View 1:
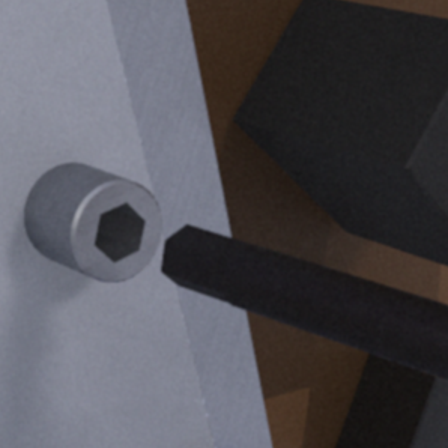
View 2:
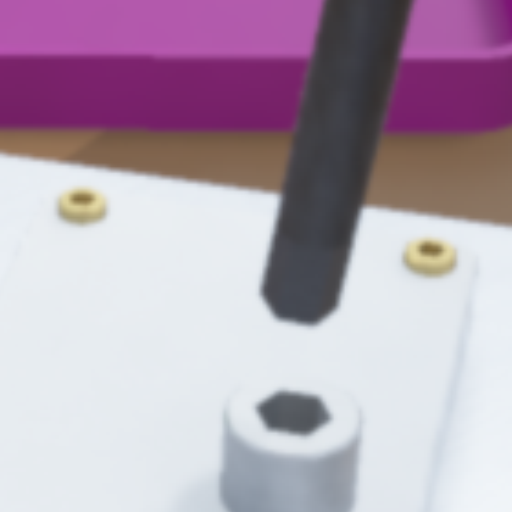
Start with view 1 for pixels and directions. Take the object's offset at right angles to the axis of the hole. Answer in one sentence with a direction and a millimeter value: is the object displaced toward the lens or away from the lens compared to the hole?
It is displaced 1 mm toward the lens.
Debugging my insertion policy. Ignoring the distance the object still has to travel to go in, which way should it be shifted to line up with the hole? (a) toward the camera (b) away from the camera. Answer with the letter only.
b
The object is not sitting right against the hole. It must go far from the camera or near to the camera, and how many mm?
Far from the camera, by 1 mm.
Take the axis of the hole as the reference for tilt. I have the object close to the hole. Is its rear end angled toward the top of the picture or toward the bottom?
Top
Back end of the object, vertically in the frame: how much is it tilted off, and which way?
3°, up
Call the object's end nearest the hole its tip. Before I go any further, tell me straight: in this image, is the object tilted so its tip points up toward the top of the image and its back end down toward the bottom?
No
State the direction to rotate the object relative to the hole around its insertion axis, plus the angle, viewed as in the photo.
clockwise, 5°
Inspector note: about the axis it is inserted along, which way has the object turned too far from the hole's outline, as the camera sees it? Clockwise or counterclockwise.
counterclockwise
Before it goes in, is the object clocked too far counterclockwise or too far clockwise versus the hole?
counterclockwise
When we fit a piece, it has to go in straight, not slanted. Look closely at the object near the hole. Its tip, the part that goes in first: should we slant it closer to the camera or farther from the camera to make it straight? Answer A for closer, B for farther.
B
